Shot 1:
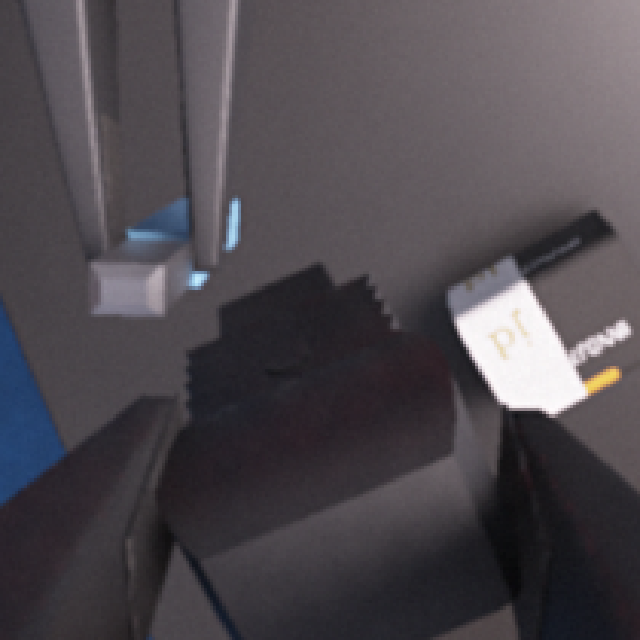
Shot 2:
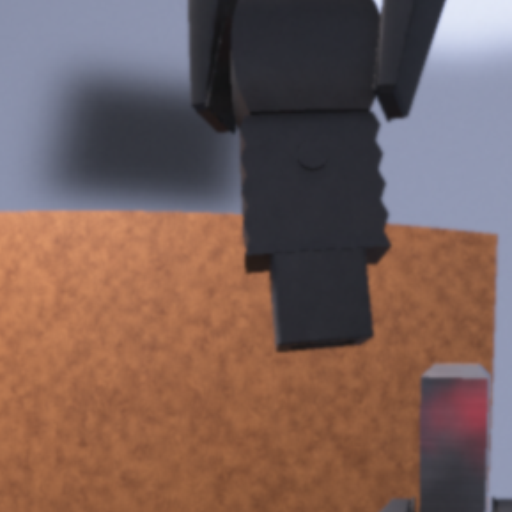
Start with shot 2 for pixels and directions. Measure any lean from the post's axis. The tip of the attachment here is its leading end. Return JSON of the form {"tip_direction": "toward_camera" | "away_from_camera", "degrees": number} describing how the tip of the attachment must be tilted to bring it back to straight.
{"tip_direction": "away_from_camera", "degrees": 7}
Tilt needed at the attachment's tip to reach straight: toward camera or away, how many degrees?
Away, 7°
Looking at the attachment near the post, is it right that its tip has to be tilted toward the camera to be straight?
No
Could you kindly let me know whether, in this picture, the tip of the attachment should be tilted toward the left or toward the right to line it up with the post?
The tip should be tilted toward the left.
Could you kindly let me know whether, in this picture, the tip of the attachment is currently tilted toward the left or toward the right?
The tip is tilted toward the right.
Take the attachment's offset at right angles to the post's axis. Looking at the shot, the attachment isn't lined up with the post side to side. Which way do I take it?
Right
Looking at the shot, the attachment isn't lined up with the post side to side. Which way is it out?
Left
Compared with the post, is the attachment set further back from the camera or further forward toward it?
Further back
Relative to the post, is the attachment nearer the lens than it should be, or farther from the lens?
Farther
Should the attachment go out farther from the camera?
No
